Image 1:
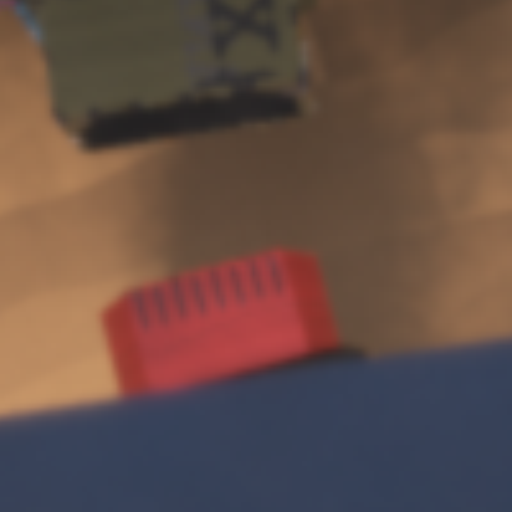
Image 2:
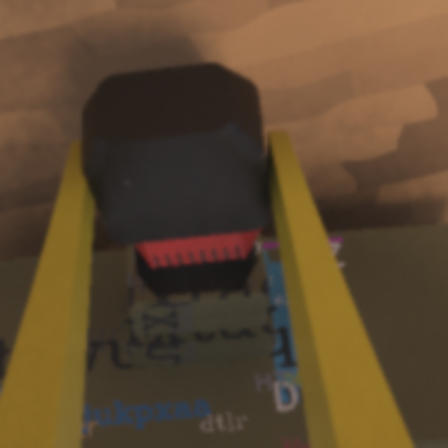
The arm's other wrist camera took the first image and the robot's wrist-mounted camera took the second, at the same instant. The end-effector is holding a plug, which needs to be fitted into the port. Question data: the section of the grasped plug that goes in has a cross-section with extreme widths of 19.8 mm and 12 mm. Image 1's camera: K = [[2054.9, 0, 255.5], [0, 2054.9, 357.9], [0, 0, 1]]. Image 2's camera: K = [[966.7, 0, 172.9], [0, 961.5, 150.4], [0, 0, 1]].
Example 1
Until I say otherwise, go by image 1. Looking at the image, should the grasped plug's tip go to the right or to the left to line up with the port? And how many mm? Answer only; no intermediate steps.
Right, 0.4 mm

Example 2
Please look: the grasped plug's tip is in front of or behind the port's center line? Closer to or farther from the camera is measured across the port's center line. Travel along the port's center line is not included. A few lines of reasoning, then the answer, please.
Image 1: tip at [208, 285], port at [188, 118]
Image 2: tip at [196, 227], port at [195, 260]
Let g be the gap along the axis, d the offset away from image 1's camera, and s the offset to the right in image 1
s ≈ -0.4 mm
In image 1 it looks 14.9 mm out along the axis: 0.97 g + 0.25 d = 14.9
In image 2 it looks 4.9 mm out along the axis: 0.54 g + 0.84 d + 0.02 s = 4.9
Solving: g = 16.6 mm, d = -4.8 mm
Answer: In front

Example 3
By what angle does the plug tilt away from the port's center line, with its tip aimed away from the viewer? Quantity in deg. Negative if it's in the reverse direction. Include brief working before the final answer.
If it were straight, the plug would be seen about 80° from end-on
It's seen about 75° from end-on
Its back end leans 80 - 75 = 5° toward the viewer, so its tip points away from the viewer
Answer: 5

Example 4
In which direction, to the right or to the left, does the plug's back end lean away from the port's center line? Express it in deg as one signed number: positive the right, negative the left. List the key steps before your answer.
Tip at [208, 285]
10 mm back along its center line: [236, 392]
If it were straight, that would be at [224, 396]
The difference has a component of 12.5 px to the right
At about 11.35 px/mm, that's 12.5 / 11.35 = 1.1 mm
Its back end leans asin(1.1 / 10) = 6° that way, so its tip points to the left
Answer: 6
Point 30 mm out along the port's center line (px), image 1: [235, 438]
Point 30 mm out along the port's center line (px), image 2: [191, 147]
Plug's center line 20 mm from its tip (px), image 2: [177, 155]
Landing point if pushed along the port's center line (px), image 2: [198, 284]
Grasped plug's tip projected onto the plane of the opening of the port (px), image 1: [181, 106]

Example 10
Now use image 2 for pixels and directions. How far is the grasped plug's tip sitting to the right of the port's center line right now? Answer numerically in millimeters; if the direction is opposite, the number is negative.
0.3

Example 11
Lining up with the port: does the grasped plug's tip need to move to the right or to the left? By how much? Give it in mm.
Left, 0.3 mm

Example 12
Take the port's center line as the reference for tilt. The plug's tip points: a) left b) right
b
